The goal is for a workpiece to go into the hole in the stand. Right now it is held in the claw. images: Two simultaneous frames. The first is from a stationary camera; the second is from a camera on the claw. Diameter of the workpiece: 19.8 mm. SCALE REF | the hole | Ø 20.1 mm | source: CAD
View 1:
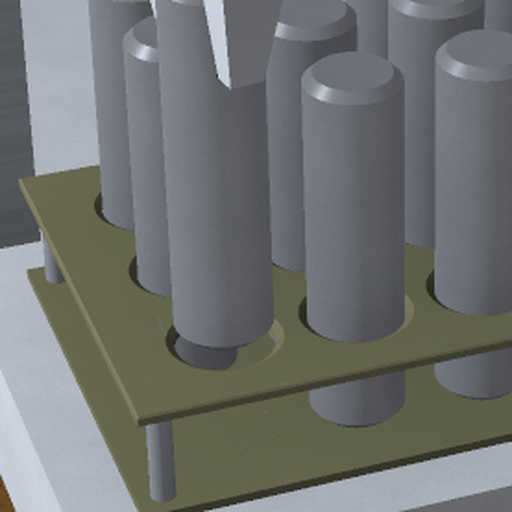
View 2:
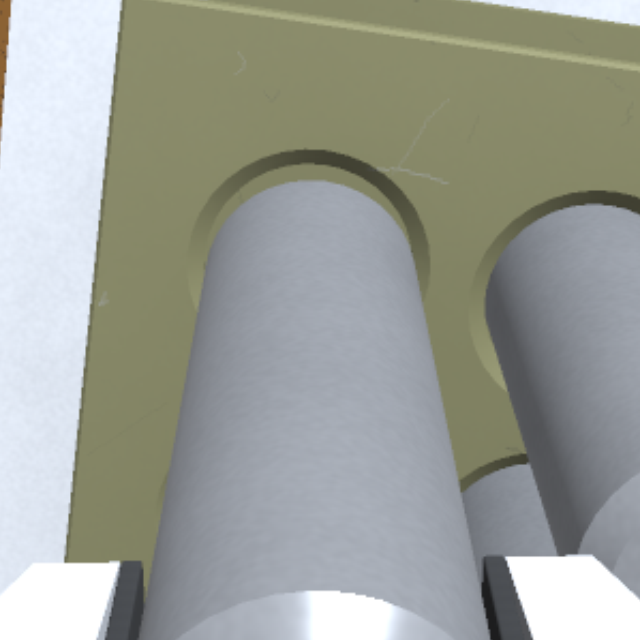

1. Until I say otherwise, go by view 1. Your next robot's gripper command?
It's lined up and straight, so guide it straight in.
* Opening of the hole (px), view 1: (225, 337)
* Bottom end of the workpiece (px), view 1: (224, 327)
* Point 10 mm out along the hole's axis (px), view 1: (223, 295)
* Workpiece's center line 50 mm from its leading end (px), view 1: (214, 108)
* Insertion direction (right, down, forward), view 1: [-0.04, 0.85, 0.53]
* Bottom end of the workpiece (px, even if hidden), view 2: (310, 276)
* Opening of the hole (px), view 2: (308, 268)
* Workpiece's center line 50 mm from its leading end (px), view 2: (312, 517)
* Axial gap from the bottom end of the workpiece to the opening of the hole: 0.23 cm
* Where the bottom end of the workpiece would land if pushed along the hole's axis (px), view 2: (310, 268)
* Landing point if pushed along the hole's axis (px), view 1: (224, 337)

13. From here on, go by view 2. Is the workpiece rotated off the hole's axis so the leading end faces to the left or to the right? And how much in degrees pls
Right, 0.1 degrees
